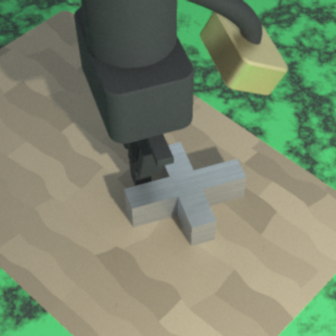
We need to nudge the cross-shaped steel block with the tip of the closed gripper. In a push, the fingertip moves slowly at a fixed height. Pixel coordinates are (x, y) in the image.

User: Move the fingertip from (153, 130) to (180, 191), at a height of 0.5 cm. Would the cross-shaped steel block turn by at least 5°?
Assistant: No.

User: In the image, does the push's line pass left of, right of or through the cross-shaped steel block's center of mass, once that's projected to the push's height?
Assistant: Through it

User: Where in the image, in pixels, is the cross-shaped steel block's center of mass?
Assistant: (185, 192)
